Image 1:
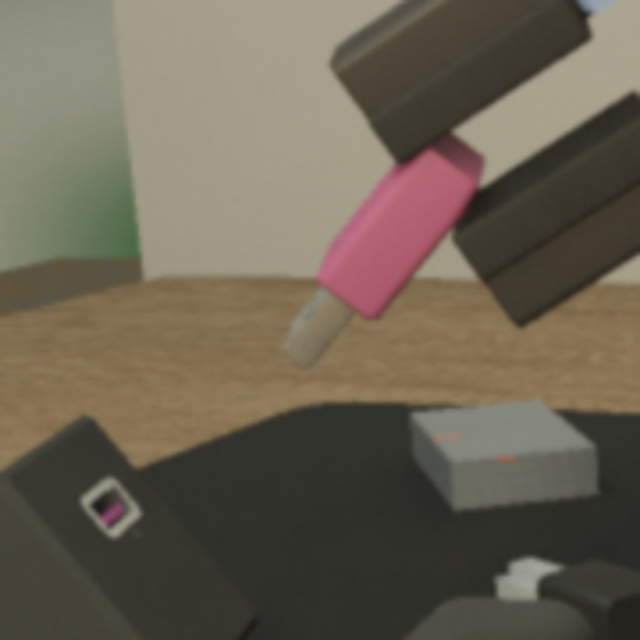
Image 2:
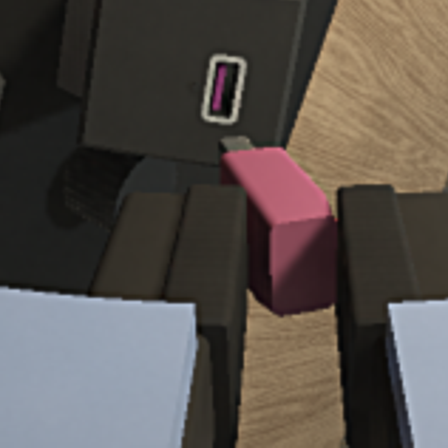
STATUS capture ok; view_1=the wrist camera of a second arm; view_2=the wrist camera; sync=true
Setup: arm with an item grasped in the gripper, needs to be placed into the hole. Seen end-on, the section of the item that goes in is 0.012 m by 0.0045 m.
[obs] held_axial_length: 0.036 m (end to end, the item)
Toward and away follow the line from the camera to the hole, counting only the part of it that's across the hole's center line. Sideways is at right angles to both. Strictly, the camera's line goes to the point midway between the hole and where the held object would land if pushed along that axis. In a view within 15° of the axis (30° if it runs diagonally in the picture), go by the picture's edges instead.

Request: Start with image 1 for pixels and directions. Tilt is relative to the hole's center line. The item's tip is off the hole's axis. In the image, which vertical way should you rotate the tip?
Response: Up
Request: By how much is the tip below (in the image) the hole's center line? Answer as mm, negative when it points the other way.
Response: -0.3
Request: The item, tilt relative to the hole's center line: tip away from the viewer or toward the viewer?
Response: away
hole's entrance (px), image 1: [111, 507]
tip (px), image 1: [300, 347]
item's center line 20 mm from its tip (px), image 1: [385, 240]
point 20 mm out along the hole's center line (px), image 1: [211, 423]
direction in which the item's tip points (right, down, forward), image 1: [-0.56, 0.64, 0.53]
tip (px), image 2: [232, 170]
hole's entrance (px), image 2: [223, 89]
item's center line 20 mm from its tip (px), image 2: [268, 218]
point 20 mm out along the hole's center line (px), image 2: [227, 127]
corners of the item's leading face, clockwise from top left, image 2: [218, 138], [245, 135], [247, 201], [220, 204]
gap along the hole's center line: 37.2 mm
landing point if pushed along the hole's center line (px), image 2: [224, 92]
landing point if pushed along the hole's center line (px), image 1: [111, 504]
